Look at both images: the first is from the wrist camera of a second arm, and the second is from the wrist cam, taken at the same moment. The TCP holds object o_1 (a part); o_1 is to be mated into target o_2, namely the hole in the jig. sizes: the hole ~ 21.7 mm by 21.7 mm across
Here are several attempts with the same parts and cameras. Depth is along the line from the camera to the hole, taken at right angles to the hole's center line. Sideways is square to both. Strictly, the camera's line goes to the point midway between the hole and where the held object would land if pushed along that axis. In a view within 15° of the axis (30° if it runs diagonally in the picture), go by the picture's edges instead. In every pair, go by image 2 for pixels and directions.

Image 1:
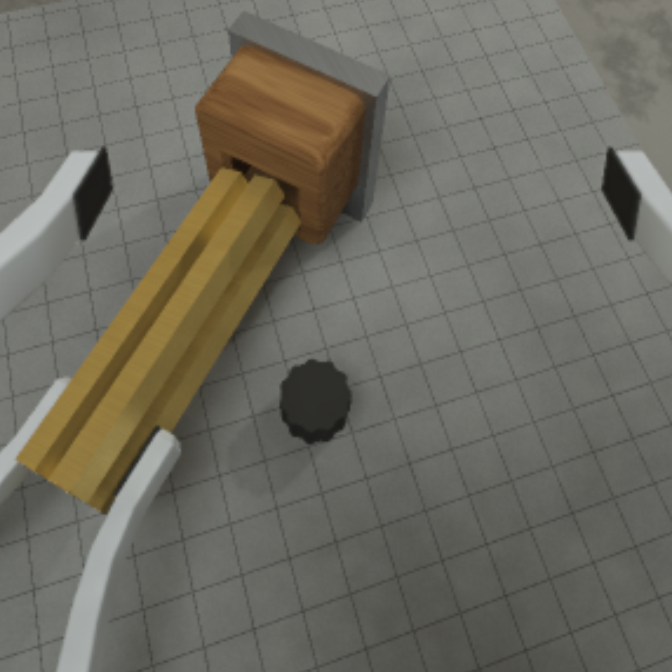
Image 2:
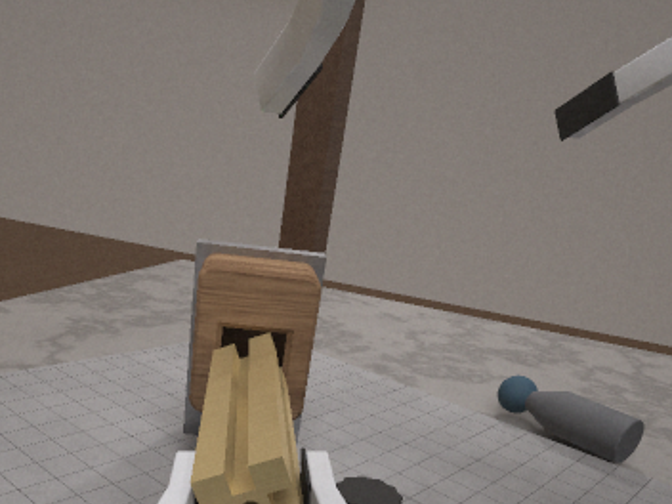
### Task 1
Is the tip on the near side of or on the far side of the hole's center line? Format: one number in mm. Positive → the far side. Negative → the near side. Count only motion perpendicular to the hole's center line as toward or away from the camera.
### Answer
+2.0
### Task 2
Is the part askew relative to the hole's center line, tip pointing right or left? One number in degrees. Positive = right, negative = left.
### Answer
0
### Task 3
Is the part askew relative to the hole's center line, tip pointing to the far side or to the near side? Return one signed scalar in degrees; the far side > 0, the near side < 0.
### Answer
0
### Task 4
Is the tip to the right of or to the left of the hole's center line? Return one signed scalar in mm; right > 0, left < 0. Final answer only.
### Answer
-0.2

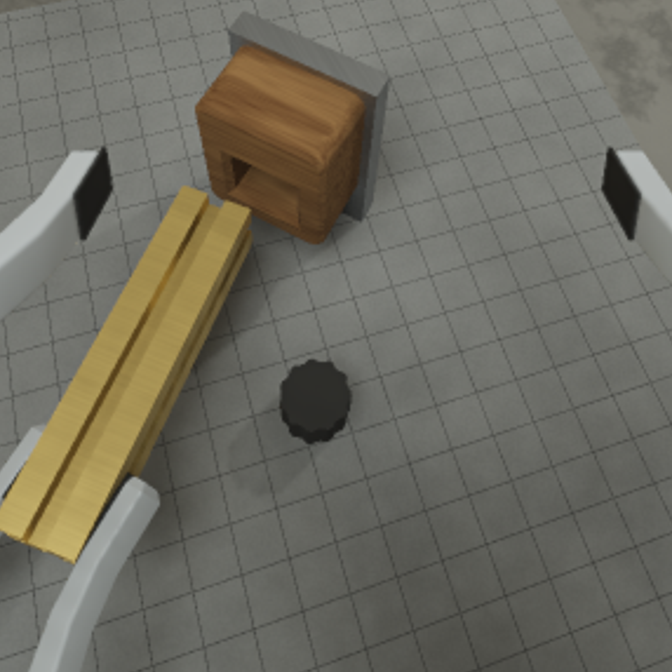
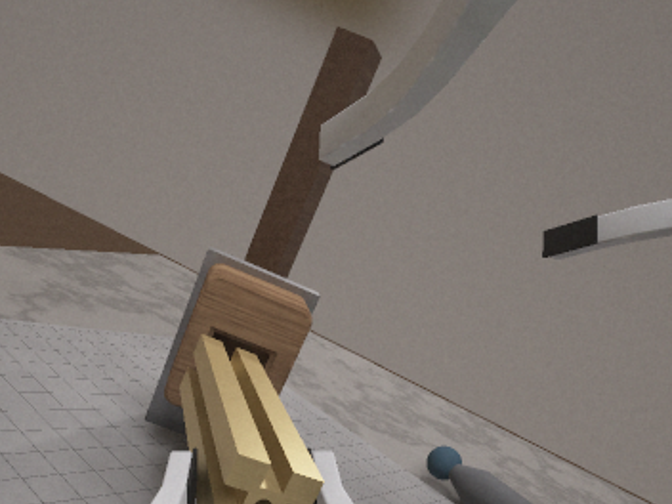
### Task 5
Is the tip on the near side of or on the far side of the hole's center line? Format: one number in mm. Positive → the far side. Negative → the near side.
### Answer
-4.2
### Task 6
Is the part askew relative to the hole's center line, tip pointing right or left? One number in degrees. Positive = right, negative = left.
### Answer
-8
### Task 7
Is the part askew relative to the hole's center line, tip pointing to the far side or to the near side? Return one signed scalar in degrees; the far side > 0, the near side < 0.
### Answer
0
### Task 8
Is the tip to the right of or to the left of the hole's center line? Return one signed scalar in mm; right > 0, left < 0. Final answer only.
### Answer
-4.8

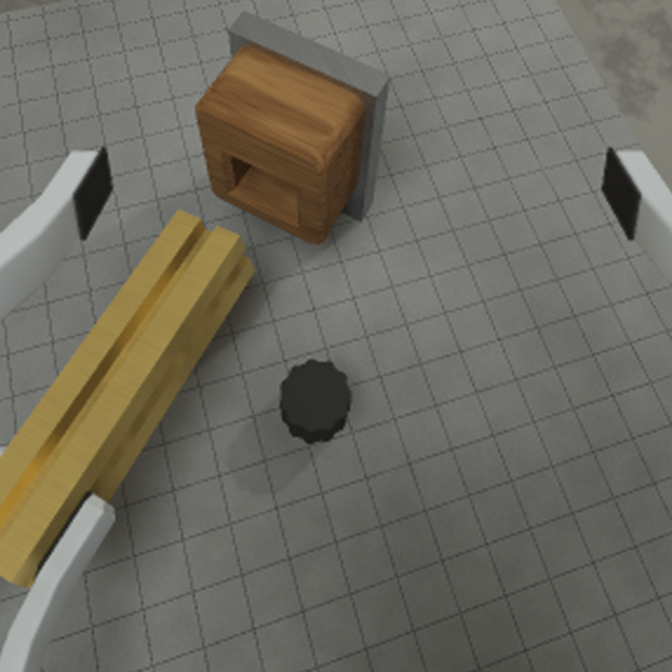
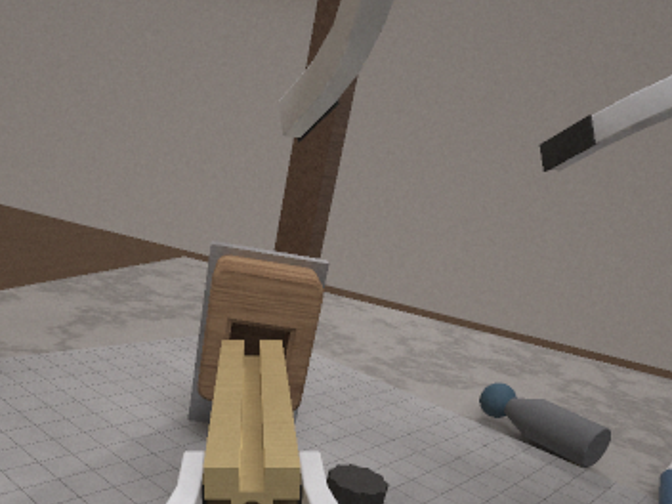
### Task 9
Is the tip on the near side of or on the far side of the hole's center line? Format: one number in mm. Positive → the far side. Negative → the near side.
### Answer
-2.4
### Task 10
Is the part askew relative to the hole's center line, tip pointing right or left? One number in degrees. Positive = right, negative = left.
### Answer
0
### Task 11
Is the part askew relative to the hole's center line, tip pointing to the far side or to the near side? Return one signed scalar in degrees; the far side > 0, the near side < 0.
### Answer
0
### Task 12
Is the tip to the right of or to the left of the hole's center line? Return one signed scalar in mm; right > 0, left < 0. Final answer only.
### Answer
-1.6

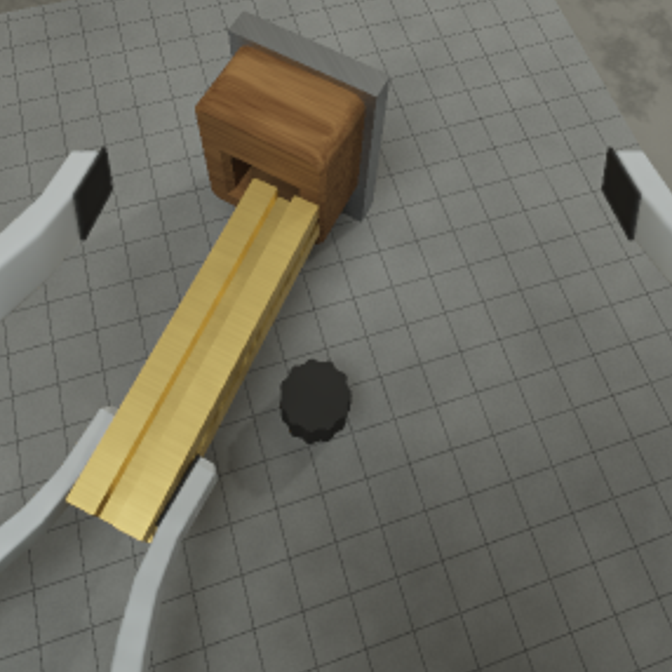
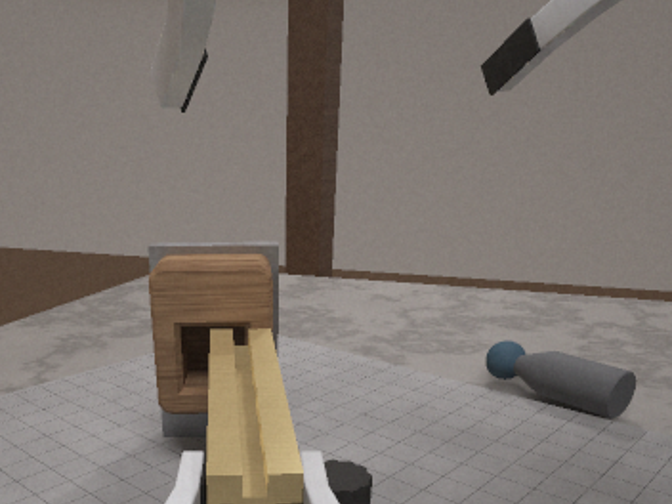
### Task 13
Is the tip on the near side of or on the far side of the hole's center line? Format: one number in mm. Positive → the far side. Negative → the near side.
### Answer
-2.1
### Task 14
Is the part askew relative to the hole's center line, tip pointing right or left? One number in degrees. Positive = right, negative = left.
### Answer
-3
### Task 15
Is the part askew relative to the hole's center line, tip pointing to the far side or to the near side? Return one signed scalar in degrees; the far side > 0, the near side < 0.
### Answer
-3
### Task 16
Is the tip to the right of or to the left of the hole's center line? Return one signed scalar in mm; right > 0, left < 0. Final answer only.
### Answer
+9.1

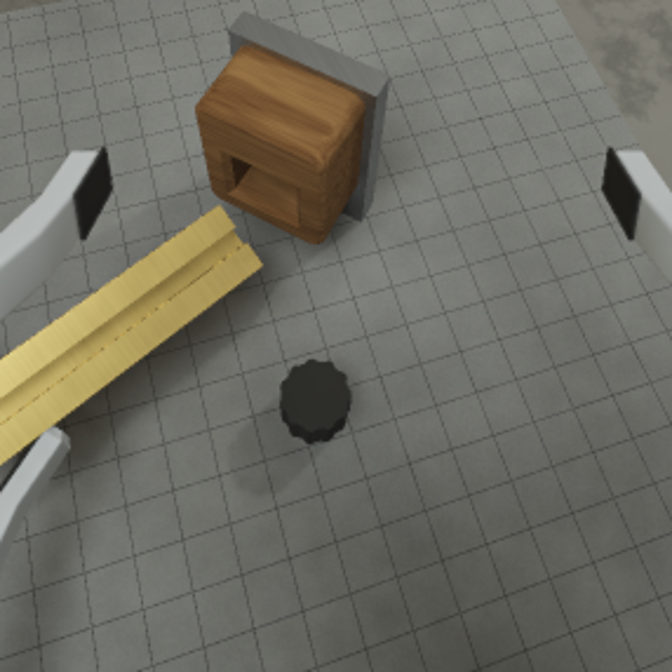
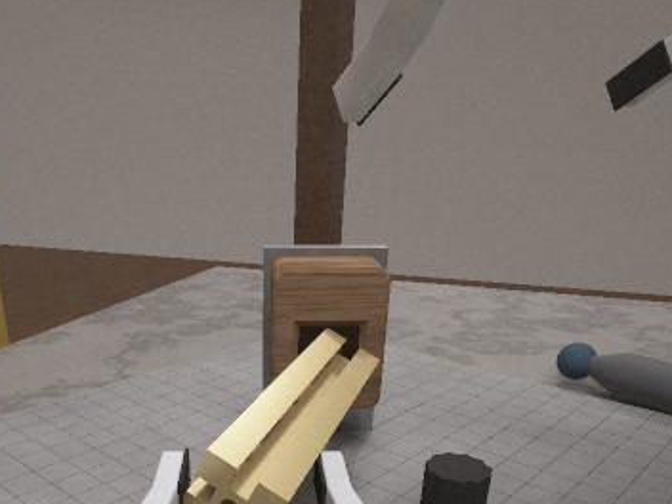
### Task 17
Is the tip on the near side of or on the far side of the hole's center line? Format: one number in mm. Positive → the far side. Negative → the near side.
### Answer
-0.7
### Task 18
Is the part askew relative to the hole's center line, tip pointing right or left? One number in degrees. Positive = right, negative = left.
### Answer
+21
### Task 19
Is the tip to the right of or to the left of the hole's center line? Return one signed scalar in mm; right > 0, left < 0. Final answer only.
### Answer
+1.9

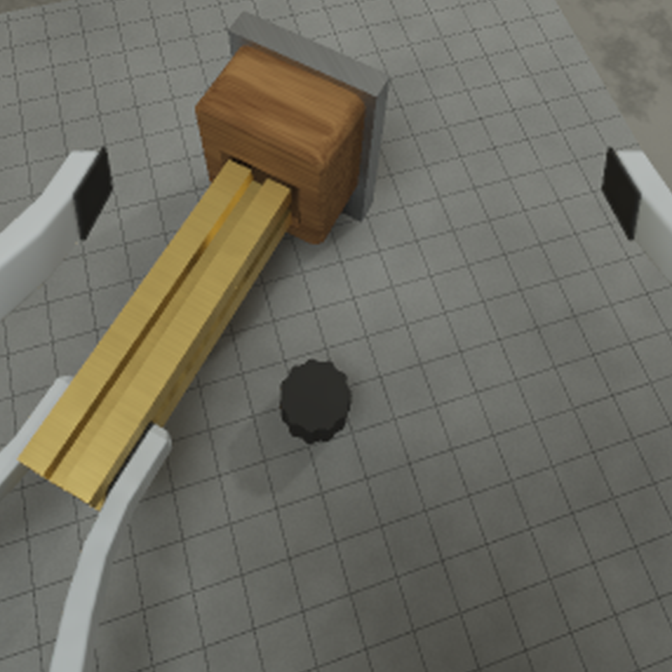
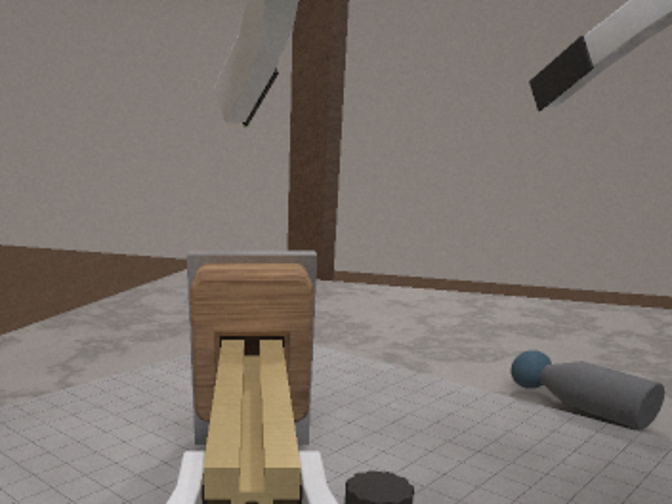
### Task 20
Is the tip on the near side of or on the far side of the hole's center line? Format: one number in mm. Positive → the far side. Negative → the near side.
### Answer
0.0
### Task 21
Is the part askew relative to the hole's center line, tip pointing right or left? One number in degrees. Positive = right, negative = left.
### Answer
0
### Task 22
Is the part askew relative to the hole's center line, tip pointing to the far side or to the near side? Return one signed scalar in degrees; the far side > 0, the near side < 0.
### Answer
0
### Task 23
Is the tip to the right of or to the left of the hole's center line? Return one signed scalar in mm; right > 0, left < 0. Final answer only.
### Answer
0.0
